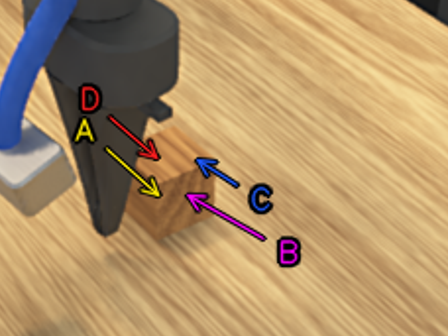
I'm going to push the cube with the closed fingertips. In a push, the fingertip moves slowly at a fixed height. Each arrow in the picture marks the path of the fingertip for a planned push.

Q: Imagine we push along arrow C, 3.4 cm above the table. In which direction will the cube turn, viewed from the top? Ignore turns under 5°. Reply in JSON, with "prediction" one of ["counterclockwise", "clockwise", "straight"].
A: {"prediction": "counterclockwise"}
